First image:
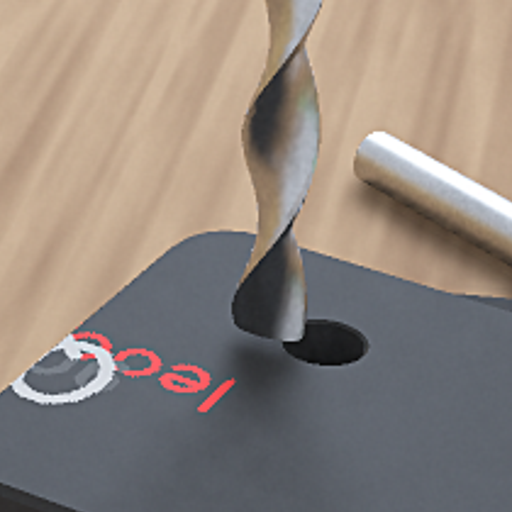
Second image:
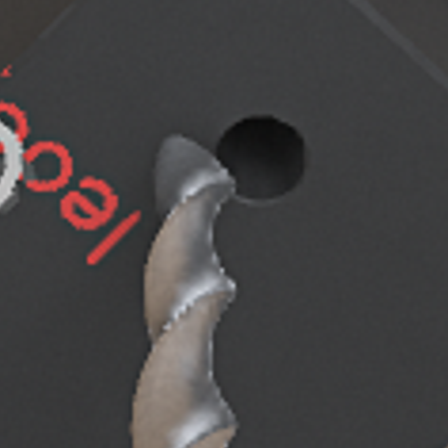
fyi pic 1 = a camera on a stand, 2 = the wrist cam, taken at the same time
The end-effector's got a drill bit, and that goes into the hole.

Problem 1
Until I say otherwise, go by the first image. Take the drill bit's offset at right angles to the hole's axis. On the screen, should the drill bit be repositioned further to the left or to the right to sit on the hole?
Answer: It should be repositioned further to the right.
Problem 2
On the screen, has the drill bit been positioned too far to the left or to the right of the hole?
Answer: It has been positioned too far to the left.
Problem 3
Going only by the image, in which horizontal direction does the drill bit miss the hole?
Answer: Leftward
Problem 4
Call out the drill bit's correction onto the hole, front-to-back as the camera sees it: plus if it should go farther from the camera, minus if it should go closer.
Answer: +2 mm
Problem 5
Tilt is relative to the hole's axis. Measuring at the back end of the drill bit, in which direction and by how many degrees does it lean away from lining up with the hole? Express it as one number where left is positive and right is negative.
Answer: +2°
